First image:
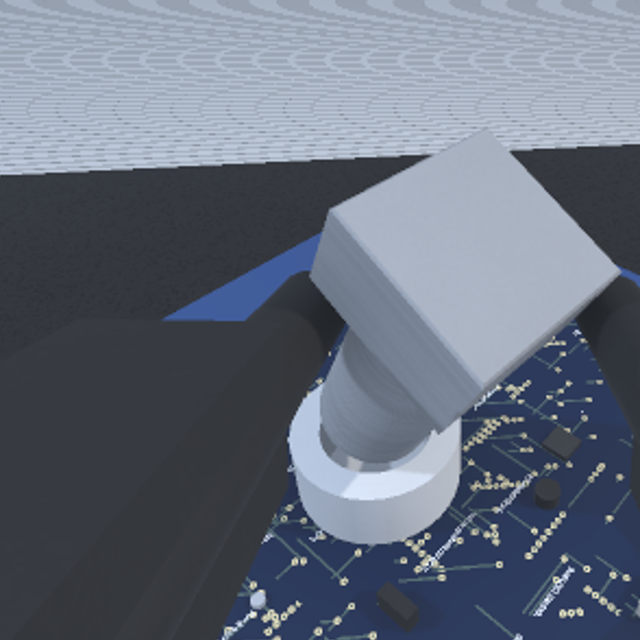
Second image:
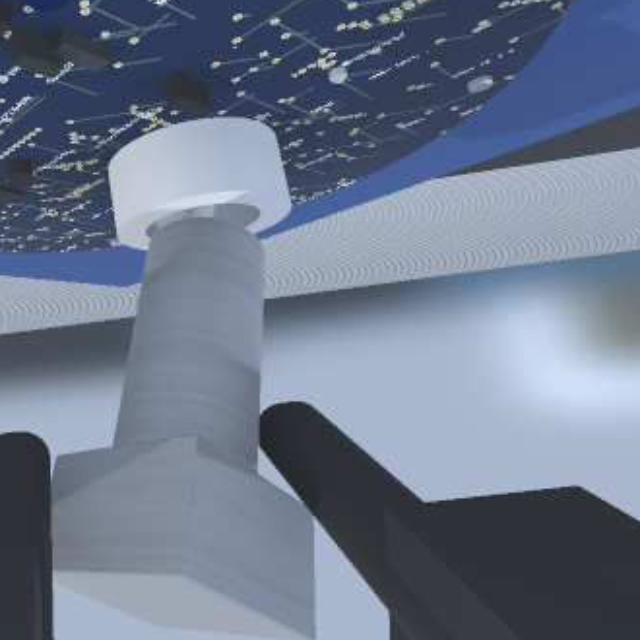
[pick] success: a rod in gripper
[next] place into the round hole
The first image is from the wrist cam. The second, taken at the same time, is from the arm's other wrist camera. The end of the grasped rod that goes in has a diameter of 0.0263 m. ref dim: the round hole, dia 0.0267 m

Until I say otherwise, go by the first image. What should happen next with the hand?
Swing the rod's rear end 14° left and 24° away from the camera, pivoting on its leading end. Move the rod 1 mm left and 1 mm away from the camera. Then slide it straight in.
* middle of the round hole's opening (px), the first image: (376, 425)
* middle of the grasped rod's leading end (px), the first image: (377, 406)
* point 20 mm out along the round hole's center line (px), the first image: (370, 365)
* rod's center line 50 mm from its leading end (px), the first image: (439, 310)
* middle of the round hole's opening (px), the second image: (202, 224)
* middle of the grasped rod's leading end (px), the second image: (205, 254)
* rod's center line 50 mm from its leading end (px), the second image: (182, 466)
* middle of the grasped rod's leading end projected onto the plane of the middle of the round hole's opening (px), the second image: (199, 223)
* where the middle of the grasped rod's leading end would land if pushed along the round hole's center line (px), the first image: (379, 428)
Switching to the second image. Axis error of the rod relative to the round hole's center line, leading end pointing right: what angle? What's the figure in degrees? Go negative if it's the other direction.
12
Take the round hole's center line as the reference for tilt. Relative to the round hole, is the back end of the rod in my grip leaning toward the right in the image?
No
